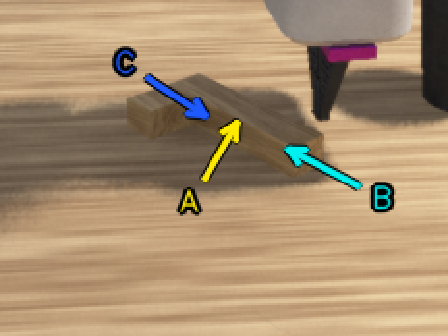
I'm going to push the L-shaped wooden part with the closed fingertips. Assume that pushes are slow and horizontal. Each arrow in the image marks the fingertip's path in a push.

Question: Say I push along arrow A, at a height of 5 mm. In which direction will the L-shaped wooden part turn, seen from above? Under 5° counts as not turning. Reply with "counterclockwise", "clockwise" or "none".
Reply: counterclockwise
